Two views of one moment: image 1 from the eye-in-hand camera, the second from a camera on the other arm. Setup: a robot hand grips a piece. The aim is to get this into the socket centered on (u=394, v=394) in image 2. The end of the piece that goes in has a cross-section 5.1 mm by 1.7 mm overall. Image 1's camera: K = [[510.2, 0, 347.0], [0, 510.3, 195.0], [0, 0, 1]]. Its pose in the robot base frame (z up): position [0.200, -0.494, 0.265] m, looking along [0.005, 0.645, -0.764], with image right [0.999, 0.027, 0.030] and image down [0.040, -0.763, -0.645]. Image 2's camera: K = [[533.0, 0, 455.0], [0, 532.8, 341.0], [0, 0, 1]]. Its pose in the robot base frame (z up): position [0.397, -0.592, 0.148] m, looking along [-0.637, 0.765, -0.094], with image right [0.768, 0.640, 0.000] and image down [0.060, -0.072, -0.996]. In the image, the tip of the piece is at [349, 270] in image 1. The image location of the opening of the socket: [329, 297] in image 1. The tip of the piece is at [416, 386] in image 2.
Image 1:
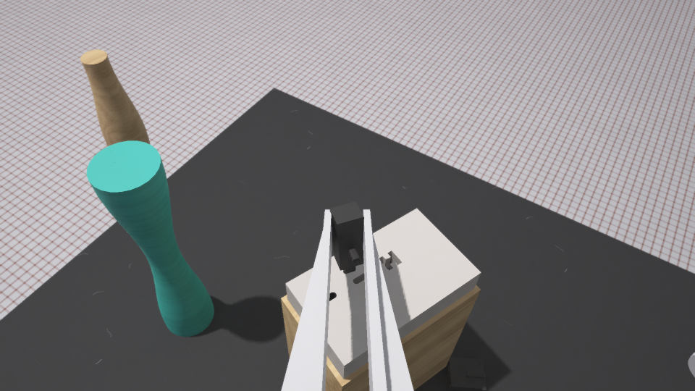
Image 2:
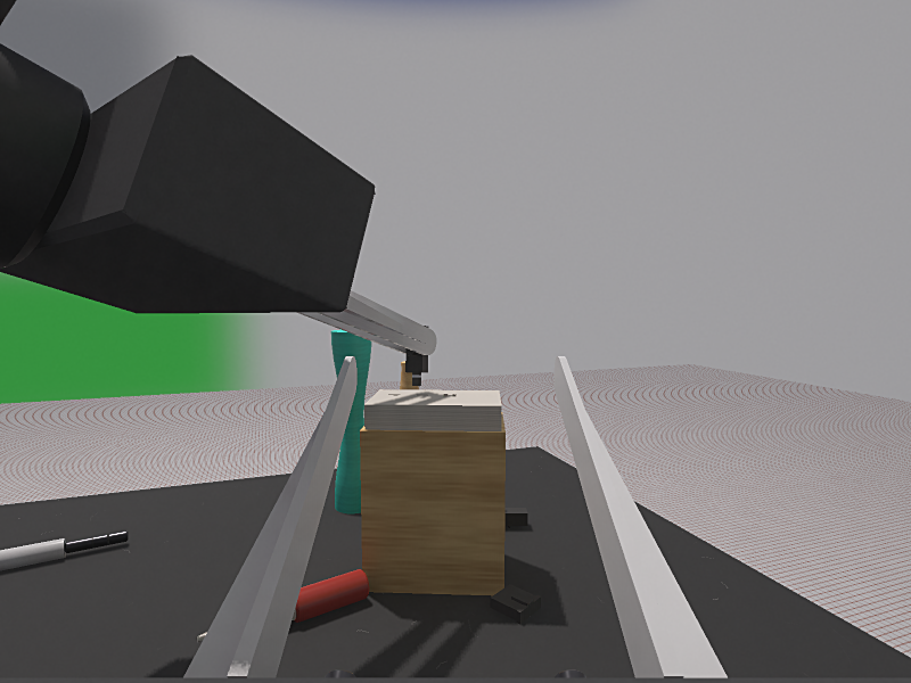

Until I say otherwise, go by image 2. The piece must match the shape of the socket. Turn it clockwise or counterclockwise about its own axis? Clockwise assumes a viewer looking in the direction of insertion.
counterclockwise
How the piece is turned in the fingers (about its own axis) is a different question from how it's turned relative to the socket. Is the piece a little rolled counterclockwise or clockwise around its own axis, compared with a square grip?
counterclockwise
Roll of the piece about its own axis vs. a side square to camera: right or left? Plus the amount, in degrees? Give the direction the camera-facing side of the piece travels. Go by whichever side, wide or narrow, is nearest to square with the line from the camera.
Unclear from this view: probably between 33° left and 22° right. I'd look again from closer, or from another side.
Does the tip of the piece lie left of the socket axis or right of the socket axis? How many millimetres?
11.7 mm right
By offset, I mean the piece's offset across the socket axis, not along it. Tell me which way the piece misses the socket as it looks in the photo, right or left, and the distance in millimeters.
Right, 11.7 millimeters
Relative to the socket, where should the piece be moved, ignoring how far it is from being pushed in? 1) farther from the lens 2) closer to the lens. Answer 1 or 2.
2
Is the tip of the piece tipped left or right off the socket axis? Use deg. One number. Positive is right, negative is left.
-2
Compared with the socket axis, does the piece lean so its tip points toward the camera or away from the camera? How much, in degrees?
7° toward
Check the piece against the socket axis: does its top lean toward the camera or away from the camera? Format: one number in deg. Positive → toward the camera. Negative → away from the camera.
-7
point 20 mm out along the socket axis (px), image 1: [329, 269]
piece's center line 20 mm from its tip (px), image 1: [347, 236]
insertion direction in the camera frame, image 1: [-0.03, 0.64, 0.76]
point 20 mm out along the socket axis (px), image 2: [393, 357]
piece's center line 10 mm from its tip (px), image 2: [416, 367]
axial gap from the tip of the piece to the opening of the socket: 4.2 mm
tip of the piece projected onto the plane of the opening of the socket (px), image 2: [416, 393]
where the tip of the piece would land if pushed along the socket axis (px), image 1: [349, 276]
